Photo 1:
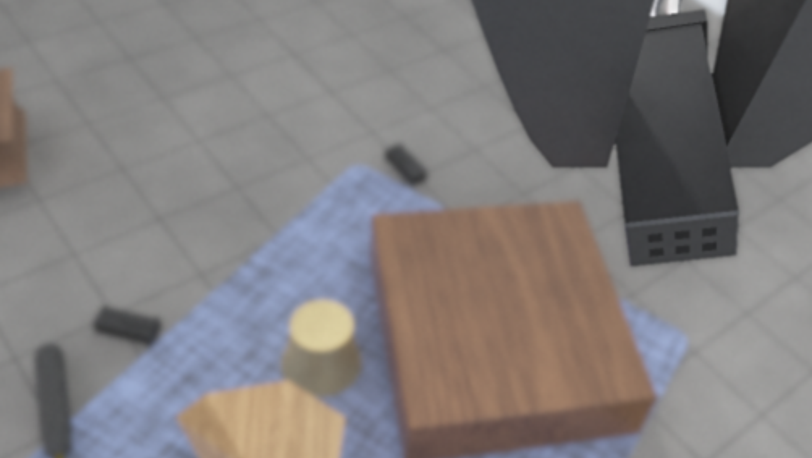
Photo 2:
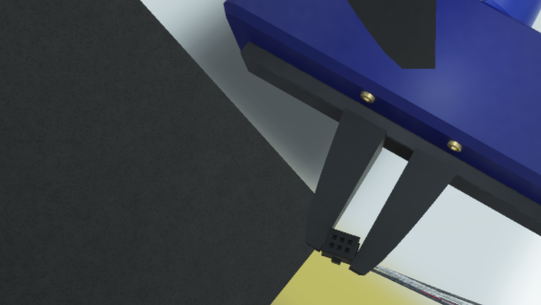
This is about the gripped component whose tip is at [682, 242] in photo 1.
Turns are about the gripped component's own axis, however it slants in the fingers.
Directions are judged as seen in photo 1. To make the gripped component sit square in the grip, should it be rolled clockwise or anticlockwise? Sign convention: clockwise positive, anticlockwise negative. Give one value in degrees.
11

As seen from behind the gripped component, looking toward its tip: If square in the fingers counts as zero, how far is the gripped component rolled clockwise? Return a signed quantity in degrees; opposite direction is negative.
11

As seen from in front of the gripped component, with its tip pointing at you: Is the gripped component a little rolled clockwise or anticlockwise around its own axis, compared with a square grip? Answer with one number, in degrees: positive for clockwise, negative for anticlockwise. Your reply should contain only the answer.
-11

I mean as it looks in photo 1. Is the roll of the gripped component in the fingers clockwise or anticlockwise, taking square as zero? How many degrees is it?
anticlockwise, 11°
